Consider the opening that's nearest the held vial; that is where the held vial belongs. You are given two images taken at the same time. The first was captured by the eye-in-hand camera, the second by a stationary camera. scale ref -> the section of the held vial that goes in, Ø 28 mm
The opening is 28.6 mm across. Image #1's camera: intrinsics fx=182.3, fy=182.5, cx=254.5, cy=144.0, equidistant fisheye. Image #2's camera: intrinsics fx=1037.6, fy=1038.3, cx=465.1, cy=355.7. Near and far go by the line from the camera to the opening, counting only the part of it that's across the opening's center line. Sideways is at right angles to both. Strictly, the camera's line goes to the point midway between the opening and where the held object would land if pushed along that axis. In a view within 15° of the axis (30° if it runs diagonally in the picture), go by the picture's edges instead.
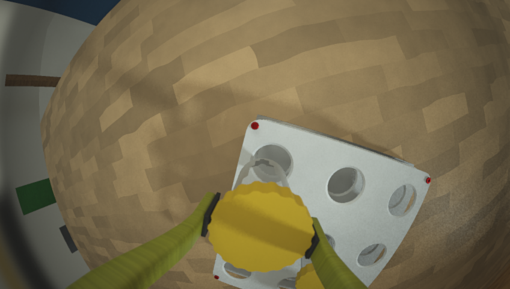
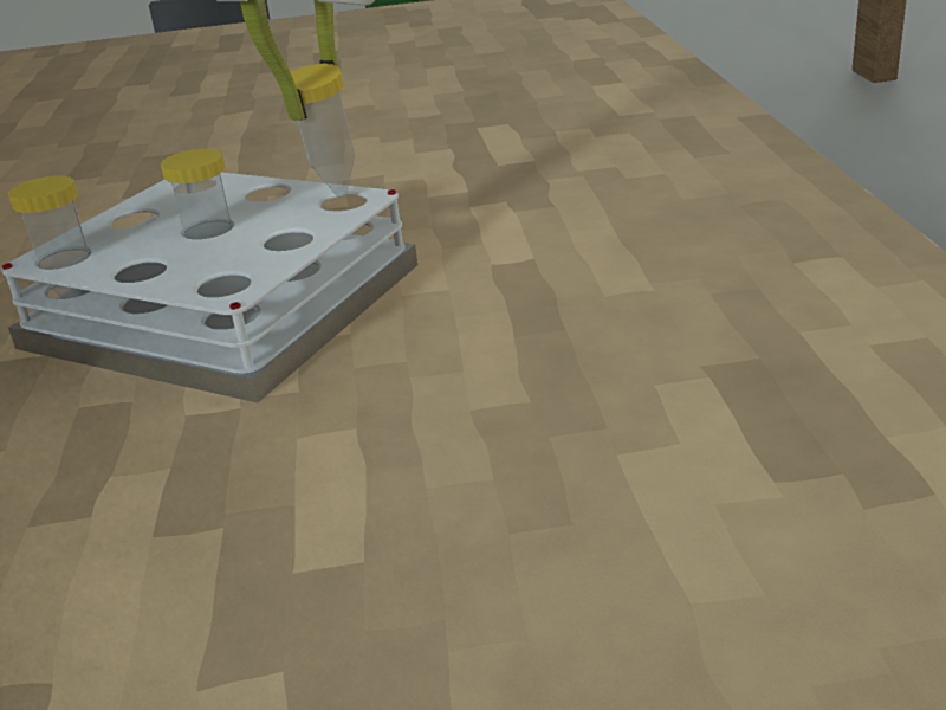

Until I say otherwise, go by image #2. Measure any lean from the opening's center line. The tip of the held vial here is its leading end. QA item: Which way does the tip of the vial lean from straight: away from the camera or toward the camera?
The tip leans 8° away from the camera.
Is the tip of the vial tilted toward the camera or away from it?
away
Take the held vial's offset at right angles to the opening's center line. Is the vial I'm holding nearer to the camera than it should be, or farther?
It's farther than it should be.
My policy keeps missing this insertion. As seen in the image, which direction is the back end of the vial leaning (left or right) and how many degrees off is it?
Left, 5 degrees
